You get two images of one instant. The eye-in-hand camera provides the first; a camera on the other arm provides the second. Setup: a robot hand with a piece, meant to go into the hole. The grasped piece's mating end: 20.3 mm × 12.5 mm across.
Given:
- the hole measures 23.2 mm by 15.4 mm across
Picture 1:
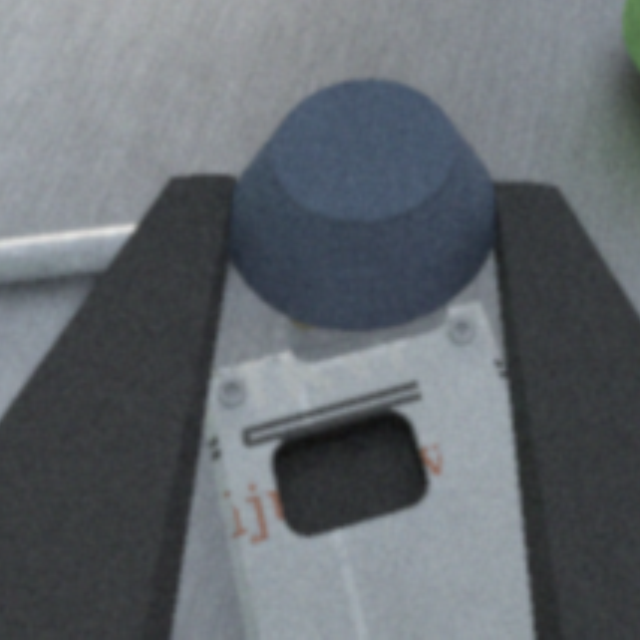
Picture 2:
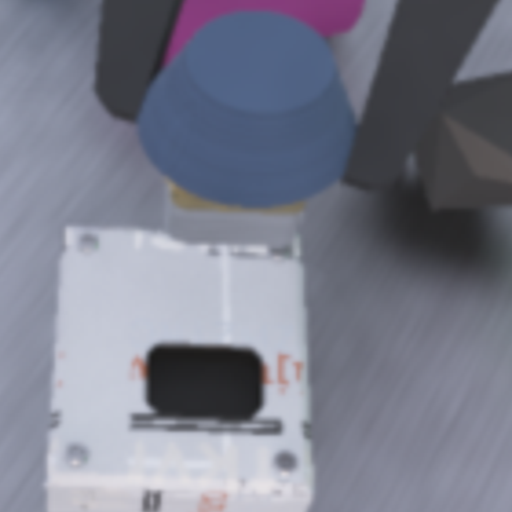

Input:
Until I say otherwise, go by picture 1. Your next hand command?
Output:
Shift the piece 1.2 mm left. Then push it straight in.
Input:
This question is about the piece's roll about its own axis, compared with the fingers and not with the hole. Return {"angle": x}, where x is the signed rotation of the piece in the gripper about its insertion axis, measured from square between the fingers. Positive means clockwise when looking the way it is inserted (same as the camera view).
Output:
{"angle": -17}
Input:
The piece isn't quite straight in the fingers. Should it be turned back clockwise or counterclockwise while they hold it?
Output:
It should be turned back clockwise, 17 degrees.
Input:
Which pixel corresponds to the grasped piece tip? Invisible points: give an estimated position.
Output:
(361, 304)
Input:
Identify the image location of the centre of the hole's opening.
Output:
(349, 471)
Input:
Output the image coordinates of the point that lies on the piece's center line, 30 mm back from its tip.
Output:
(363, 180)
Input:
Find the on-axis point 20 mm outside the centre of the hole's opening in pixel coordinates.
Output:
(350, 422)
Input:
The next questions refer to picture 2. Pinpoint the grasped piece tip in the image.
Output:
(230, 214)
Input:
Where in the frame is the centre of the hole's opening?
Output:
(204, 379)
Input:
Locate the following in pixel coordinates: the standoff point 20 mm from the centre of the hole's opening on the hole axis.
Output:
(214, 332)
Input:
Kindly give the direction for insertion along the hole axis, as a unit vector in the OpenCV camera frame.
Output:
[-0.03, 0.49, 0.87]
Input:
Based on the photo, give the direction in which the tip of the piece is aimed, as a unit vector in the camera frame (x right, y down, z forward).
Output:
[-0.03, 0.49, 0.87]
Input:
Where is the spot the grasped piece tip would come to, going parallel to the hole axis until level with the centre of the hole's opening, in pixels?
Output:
(199, 377)
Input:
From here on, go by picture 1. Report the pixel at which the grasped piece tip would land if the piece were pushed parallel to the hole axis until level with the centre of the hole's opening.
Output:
(357, 472)
